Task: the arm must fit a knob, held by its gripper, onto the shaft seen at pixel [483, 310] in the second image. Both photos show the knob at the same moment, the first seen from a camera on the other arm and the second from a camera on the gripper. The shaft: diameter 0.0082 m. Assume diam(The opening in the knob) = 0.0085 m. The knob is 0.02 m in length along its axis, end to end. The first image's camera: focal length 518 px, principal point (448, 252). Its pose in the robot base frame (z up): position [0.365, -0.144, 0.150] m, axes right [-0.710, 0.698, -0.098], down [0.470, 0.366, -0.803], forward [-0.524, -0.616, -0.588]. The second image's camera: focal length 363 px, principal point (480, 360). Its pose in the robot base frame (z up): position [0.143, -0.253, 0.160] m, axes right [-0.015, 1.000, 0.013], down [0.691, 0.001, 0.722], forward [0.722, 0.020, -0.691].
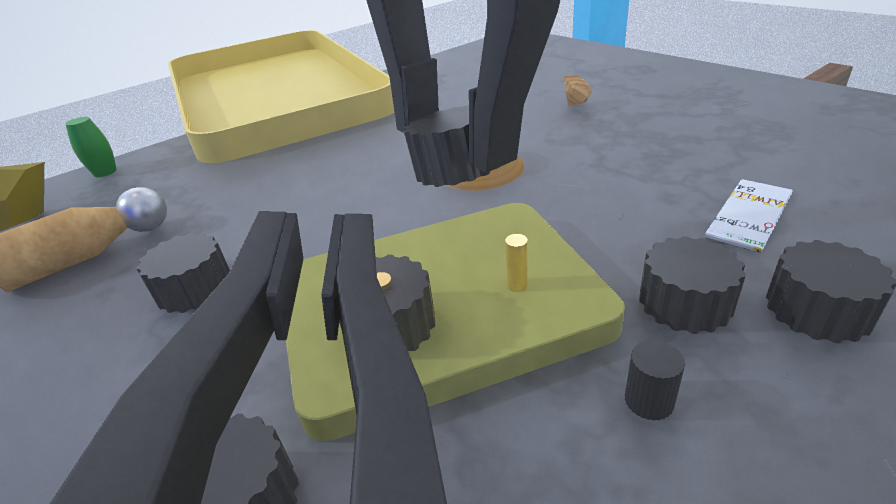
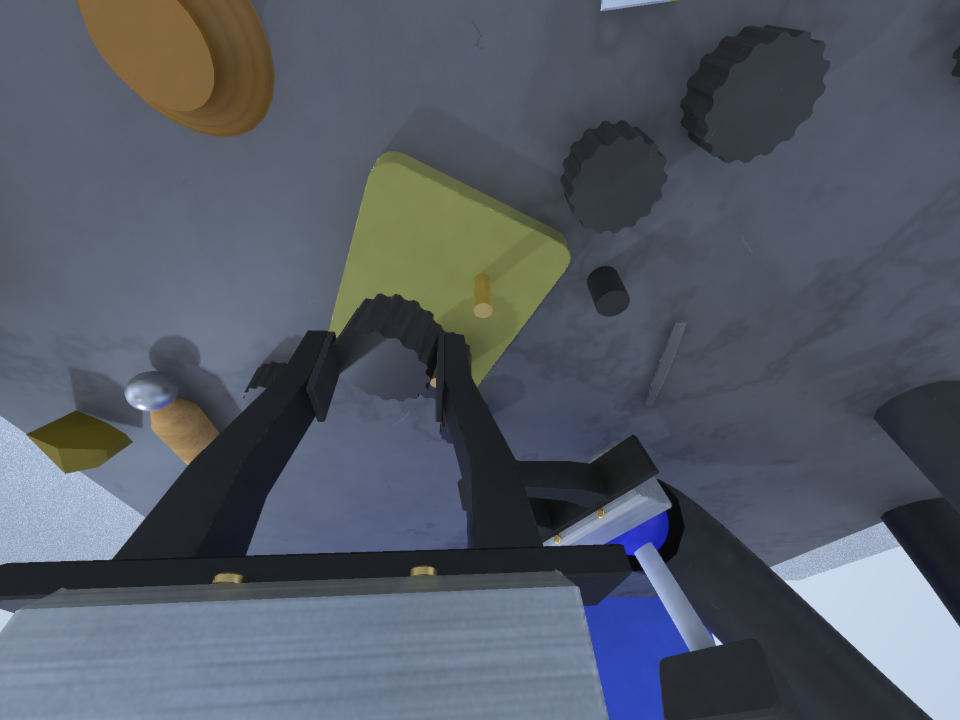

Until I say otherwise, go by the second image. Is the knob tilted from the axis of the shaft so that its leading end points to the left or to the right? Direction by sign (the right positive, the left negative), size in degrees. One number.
10.7

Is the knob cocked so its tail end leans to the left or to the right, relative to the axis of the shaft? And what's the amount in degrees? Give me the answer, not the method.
left, 10.7 degrees
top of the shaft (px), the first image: (516, 240)
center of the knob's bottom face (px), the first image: (459, 168)
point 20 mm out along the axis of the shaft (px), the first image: (515, 194)
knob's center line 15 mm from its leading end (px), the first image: (451, 132)
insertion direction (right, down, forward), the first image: [0.10, 0.80, 0.59]
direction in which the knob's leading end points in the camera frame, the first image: [0.22, 0.86, 0.46]
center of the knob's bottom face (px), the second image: (400, 331)
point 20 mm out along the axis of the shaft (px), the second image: (484, 342)
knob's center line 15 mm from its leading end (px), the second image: (386, 358)
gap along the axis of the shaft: 18.6 mm
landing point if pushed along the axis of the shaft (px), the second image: (406, 302)
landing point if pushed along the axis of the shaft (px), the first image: (462, 208)

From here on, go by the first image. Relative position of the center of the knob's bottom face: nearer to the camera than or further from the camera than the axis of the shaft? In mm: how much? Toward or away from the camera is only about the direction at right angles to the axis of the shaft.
further, 25.8 mm

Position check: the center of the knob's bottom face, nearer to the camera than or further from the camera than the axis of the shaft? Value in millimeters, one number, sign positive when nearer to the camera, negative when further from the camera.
-25.8

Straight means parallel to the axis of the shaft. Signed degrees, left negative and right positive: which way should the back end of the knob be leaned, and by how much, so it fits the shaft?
+7.4°

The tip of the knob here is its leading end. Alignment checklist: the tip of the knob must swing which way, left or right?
left
